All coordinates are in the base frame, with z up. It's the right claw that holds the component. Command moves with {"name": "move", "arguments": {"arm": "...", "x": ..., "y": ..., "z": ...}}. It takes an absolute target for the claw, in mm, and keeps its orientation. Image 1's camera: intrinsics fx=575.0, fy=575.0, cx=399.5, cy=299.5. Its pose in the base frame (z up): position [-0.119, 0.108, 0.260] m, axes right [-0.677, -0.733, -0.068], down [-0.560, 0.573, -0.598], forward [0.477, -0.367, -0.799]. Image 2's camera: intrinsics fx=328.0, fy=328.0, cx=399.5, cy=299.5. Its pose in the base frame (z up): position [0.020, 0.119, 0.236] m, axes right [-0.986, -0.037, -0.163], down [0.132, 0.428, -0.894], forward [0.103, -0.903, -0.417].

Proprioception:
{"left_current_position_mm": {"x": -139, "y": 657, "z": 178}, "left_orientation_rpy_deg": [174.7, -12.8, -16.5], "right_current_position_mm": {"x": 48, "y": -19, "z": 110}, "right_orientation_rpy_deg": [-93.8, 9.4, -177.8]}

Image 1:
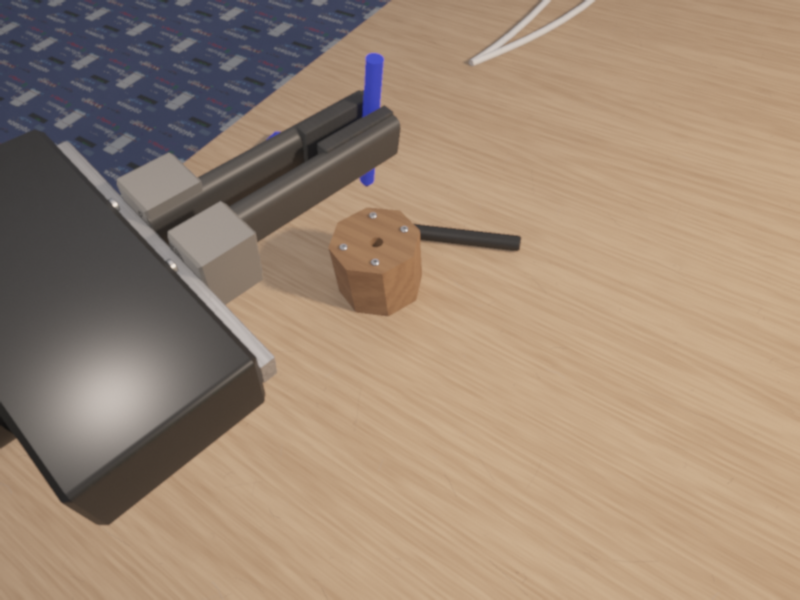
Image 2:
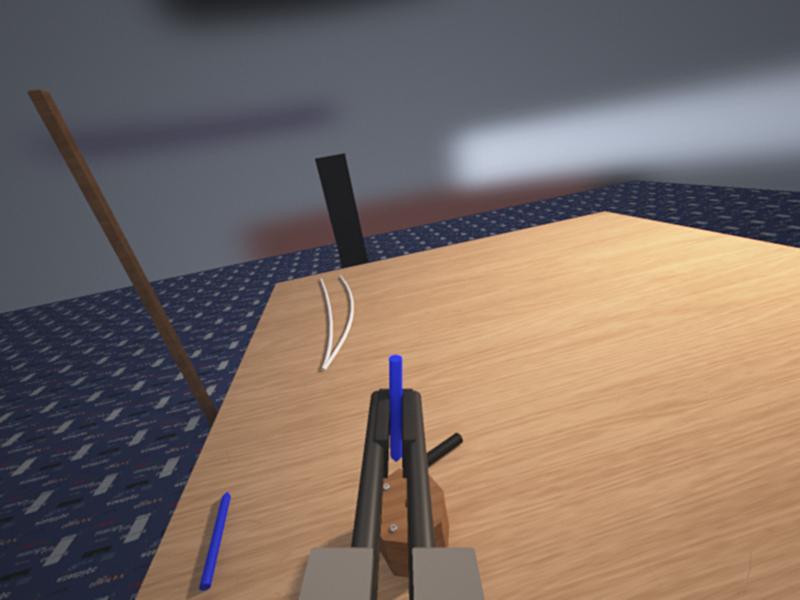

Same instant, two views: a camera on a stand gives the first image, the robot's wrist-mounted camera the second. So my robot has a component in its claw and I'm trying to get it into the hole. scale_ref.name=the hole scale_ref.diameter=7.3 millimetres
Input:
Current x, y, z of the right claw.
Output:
{"x": 48, "y": -19, "z": 110}
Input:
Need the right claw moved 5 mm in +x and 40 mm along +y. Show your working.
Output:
Now at {"x": 48, "y": -19, "z": 110}
Move by {"x": 5, "y": 40, "z": 0}
x: 48 + 5 = 53
y: -19 + 40 = 21
z: 110 + 0 = 110
So: {"name": "move", "arguments": {"arm": "right", "x": 53, "y": 21, "z": 110}}
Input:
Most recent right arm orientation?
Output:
[-93.8, 9.4, -177.8]
